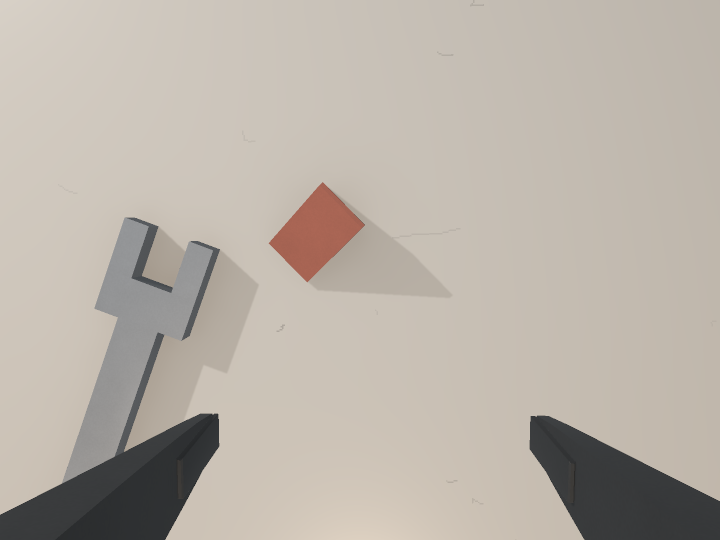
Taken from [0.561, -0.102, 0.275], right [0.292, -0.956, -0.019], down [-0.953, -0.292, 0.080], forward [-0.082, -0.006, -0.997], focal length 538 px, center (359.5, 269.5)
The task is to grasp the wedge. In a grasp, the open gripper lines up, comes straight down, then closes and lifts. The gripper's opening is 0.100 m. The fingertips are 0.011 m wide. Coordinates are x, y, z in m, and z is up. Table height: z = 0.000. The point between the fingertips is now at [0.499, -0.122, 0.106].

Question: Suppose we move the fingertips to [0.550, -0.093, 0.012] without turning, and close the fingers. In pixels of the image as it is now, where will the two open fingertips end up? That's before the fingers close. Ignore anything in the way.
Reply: [244, 242] and [449, 243]

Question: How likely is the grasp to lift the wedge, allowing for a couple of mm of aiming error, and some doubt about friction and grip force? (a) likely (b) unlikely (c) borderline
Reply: b
